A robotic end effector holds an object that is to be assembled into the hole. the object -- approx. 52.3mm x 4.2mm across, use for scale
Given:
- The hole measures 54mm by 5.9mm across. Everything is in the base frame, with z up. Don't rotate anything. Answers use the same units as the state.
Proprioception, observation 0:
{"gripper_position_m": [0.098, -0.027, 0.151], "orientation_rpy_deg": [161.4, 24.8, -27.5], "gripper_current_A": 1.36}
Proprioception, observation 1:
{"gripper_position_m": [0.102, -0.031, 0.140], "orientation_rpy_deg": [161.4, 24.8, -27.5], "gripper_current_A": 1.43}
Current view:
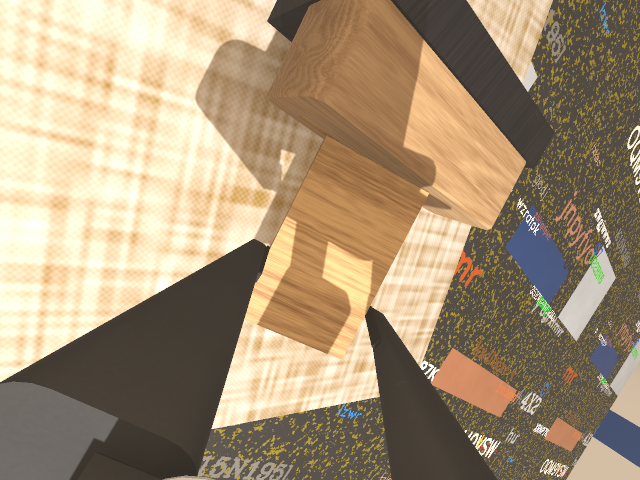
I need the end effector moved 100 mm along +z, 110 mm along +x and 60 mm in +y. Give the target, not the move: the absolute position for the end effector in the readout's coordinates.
[0.212, 0.029, 0.240]
